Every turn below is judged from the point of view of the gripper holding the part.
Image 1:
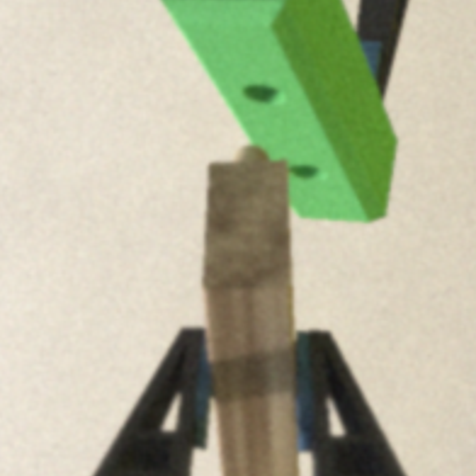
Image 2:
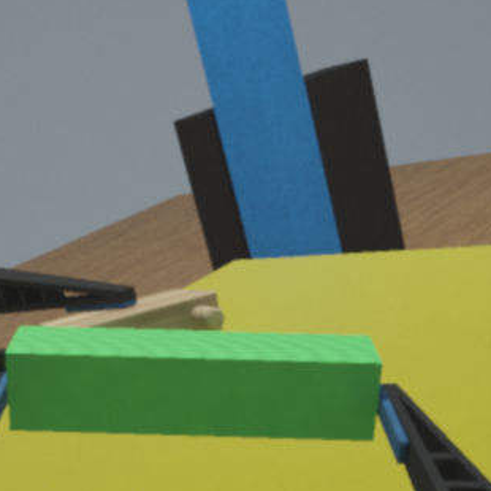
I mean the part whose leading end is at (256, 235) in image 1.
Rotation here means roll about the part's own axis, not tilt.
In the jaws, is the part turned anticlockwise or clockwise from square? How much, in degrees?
anticlockwise, 4°
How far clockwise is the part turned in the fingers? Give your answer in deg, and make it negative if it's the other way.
-4
